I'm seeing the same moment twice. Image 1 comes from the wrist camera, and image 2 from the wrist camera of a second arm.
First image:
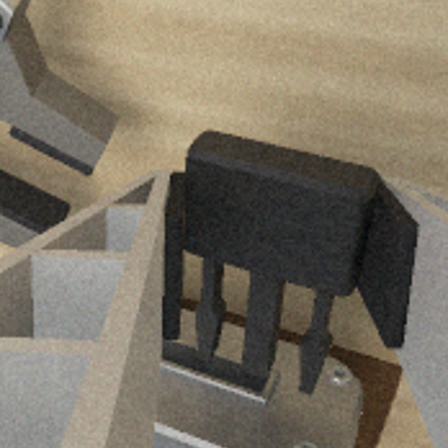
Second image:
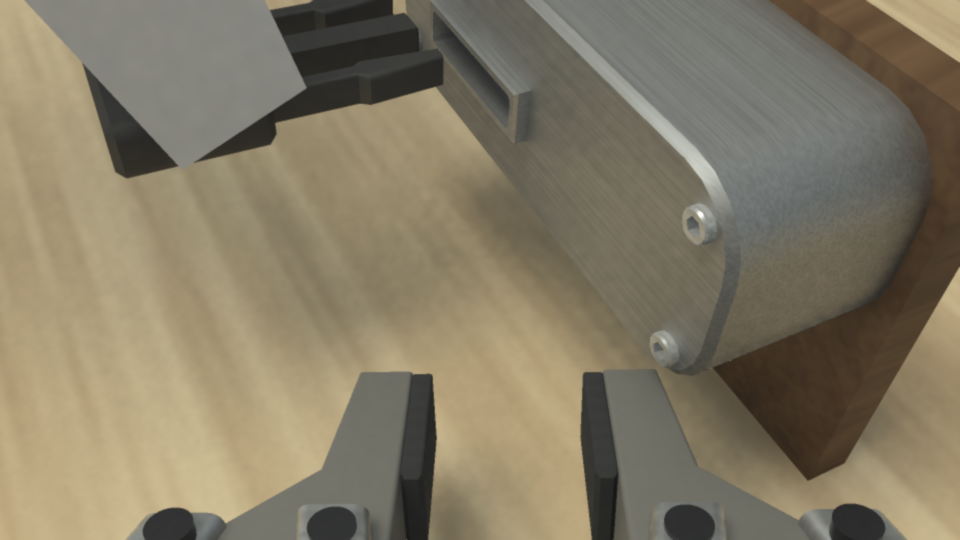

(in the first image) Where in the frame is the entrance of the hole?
[205, 362]
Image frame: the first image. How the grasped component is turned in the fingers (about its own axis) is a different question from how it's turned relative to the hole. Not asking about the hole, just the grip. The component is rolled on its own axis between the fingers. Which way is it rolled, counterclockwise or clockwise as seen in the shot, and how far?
Clockwise, 21°
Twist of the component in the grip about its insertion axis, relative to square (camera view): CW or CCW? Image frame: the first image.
CW
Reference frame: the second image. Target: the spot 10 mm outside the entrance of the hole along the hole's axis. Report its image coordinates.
[399, 84]
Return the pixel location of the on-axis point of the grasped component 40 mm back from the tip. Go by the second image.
[114, 96]
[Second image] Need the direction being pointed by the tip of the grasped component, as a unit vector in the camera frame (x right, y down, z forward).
[0.90, -0.28, 0.33]
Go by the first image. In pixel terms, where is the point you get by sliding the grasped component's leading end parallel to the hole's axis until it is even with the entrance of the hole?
[256, 381]
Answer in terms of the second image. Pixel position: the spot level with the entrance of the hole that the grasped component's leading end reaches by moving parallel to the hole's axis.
[437, 29]
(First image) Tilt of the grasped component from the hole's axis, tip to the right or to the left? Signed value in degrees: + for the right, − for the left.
-1
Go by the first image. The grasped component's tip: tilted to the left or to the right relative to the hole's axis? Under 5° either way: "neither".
neither
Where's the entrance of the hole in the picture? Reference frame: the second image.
[468, 67]
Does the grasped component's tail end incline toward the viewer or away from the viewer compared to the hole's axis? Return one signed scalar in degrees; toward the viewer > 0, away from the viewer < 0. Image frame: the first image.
+1
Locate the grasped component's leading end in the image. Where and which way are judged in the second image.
[414, 34]
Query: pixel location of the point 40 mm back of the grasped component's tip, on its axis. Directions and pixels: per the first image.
[280, 172]
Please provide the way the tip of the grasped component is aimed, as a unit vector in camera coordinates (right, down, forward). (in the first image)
[0.00, 0.76, 0.65]
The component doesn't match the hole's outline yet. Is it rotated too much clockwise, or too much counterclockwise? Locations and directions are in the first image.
It's rotated too much counterclockwise.
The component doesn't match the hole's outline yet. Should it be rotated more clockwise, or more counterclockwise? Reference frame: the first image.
It should be rotated more clockwise.
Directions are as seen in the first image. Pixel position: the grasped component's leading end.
[257, 367]
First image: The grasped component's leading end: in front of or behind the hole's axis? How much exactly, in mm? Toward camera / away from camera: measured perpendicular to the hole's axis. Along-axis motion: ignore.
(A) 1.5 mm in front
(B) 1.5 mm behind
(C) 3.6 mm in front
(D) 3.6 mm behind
C
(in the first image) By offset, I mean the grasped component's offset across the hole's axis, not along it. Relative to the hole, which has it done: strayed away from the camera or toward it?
toward
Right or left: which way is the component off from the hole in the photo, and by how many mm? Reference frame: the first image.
Right, 9.1 mm
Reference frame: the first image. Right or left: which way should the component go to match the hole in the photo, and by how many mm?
Left, 9.1 mm
